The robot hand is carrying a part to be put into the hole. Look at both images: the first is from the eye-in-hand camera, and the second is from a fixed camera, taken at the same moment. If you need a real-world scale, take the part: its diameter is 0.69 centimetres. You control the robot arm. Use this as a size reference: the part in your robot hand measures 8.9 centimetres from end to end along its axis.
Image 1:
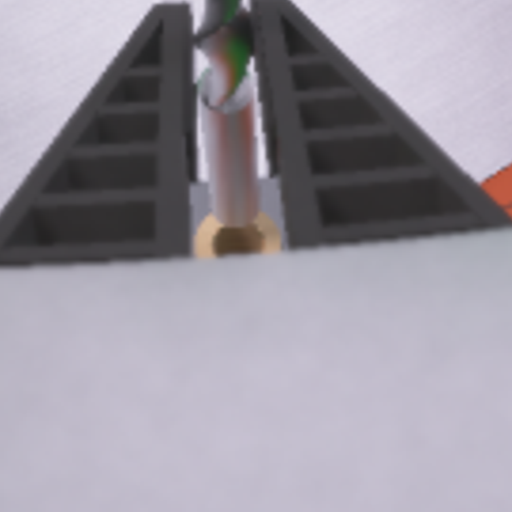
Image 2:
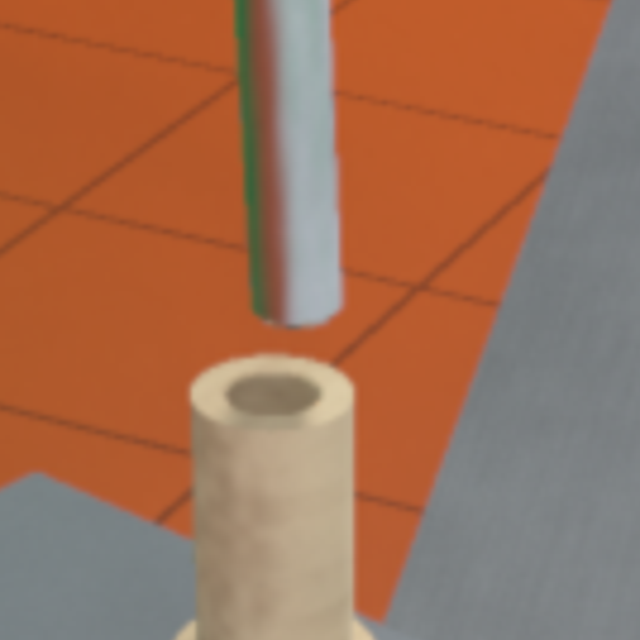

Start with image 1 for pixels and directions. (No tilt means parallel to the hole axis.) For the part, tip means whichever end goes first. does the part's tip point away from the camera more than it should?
yes
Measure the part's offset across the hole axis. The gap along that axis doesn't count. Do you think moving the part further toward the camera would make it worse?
No
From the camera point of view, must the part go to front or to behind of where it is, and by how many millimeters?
To front, 2.5 mm
